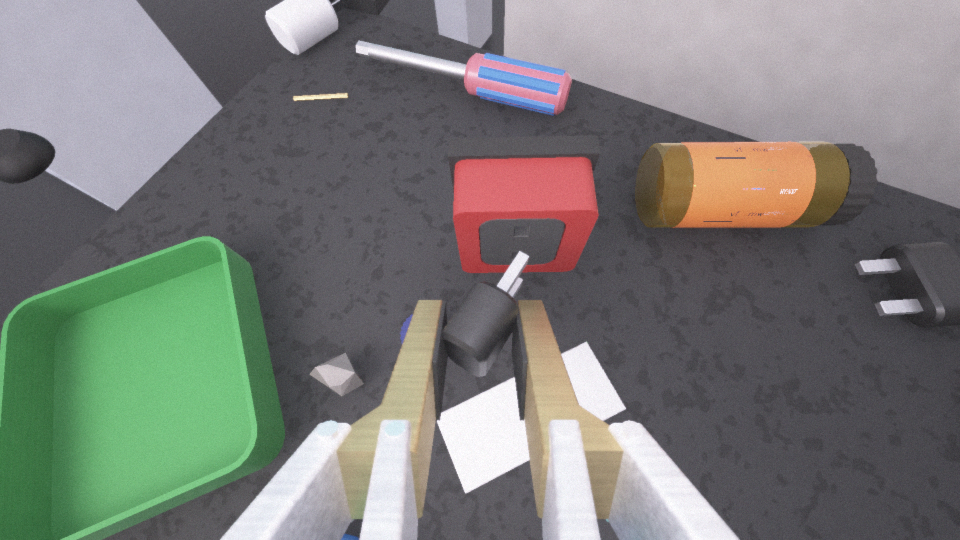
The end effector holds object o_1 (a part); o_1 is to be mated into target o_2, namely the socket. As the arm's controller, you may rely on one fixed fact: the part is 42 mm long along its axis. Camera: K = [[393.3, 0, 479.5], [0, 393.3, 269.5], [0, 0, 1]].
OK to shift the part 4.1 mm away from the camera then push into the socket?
Not yet. Tilt the part's tail end 32 degrees right and 4 degrees away from the camera, pivoting on its leading end. Then make that move, and guide it straight in.
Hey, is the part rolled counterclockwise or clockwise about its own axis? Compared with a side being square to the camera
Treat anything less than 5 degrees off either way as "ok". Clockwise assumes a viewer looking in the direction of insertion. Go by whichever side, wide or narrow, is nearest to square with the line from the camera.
counterclockwise
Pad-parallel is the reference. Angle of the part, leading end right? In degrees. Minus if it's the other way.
32
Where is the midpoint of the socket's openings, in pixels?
(519, 244)
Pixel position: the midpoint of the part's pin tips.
(521, 268)
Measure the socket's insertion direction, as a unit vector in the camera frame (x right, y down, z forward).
[0.00, -0.92, 0.40]
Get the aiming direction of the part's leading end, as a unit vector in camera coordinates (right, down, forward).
[0.53, -0.77, 0.34]
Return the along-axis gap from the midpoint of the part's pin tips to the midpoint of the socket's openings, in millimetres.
12.7 mm
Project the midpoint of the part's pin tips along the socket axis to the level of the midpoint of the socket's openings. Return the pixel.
(520, 240)
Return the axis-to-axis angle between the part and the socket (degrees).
32 degrees
